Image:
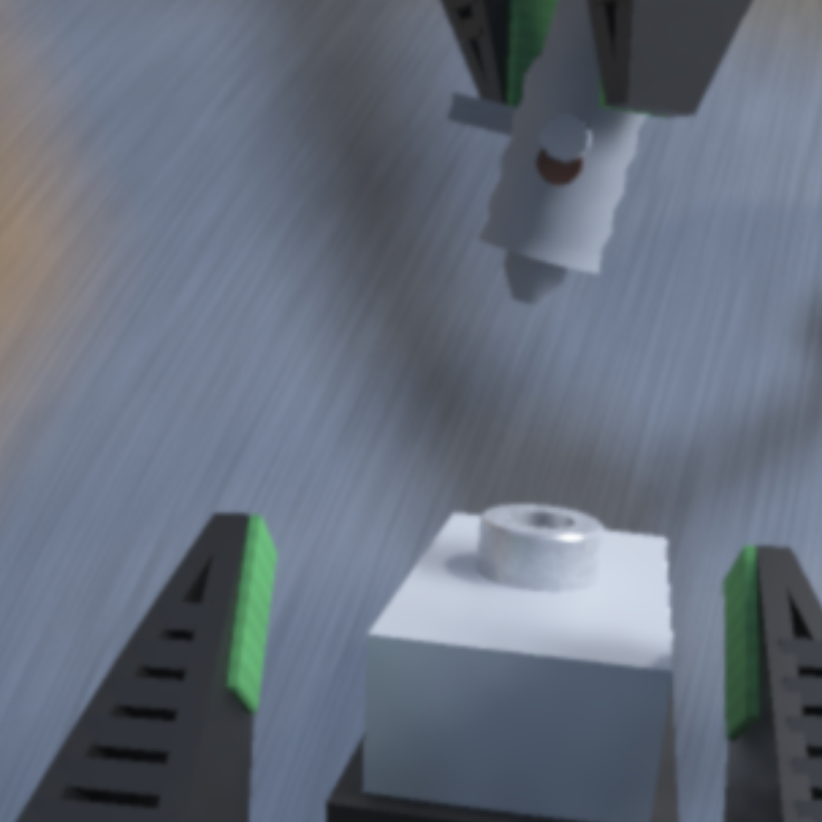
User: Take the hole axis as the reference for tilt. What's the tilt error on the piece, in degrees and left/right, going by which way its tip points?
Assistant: 10.4° left

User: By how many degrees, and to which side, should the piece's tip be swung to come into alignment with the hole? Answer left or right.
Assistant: 10.4 degrees, right

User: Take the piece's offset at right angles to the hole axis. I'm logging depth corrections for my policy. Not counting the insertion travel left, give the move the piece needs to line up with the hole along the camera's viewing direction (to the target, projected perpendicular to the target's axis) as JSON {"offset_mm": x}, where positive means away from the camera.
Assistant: {"offset_mm": 3.1}

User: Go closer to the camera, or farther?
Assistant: Farther.

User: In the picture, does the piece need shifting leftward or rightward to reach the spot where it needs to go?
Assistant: It needs shifting rightward.

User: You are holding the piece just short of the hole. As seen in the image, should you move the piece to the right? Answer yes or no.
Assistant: Yes
